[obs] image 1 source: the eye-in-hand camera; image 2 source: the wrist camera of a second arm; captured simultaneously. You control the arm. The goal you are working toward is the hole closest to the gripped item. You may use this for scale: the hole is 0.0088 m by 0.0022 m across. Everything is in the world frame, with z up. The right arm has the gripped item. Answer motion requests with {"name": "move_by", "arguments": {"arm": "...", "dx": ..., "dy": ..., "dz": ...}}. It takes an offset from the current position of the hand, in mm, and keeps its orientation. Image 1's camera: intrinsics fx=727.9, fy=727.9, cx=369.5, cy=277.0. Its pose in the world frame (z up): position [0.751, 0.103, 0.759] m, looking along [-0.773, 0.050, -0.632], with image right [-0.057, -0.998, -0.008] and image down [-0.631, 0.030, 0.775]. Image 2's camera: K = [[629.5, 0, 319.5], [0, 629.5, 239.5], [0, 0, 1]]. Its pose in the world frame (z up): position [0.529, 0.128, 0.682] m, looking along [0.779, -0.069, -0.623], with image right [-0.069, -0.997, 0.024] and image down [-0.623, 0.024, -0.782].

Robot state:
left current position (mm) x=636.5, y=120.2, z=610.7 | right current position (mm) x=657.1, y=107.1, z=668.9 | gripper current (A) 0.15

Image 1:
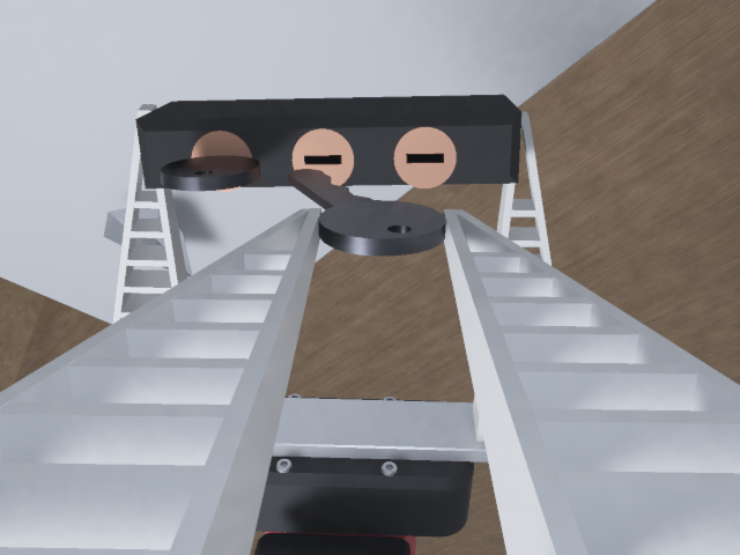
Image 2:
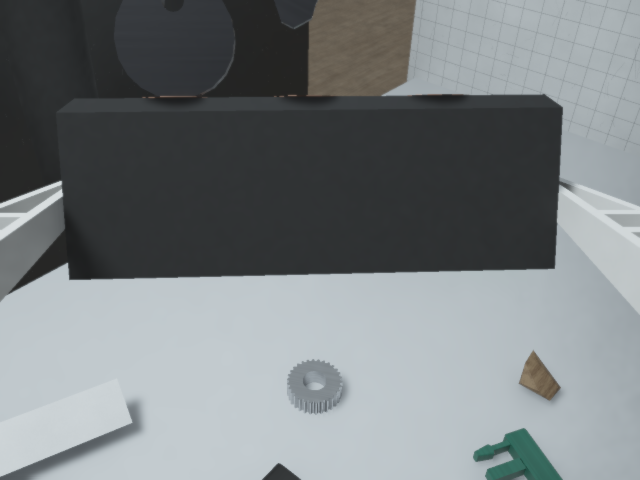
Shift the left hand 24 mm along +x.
{"name": "move_by", "arguments": {"arm": "left", "dx": 24.0, "dy": 0.0, "dz": 0.0}}
